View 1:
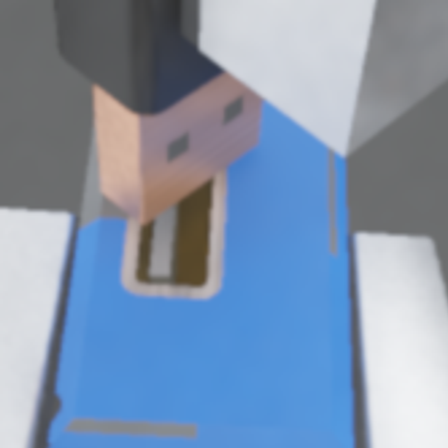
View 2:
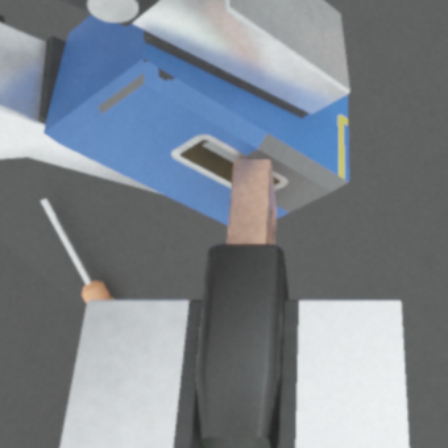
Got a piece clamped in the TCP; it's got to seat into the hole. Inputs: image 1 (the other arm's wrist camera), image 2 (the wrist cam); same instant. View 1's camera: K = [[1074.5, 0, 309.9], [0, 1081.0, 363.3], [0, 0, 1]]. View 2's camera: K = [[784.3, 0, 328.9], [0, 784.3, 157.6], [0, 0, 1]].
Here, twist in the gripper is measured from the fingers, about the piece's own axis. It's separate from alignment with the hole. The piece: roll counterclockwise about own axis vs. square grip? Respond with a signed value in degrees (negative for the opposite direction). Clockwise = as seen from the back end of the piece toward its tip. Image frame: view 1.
0.0
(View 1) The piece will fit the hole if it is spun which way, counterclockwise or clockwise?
counterclockwise
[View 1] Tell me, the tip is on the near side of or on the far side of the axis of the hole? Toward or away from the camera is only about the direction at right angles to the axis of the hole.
Far side
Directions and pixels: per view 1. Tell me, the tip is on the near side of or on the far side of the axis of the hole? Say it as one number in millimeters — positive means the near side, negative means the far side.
-4.3
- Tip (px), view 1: [182, 167]
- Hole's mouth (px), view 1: [176, 215]
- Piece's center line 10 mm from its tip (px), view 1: [183, 62]
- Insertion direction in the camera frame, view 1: [-0.11, 0.54, 0.84]
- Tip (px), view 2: [256, 184]
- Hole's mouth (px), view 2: [231, 168]
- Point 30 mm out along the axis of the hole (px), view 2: [209, 417]
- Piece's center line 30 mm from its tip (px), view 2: [240, 430]
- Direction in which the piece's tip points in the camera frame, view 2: [0.00, -0.83, 0.56]
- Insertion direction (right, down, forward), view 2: [0.00, -0.83, 0.56]
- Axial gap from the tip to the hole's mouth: 0.3 mm
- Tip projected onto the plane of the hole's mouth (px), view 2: [256, 182]
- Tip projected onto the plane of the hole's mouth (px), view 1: [182, 171]
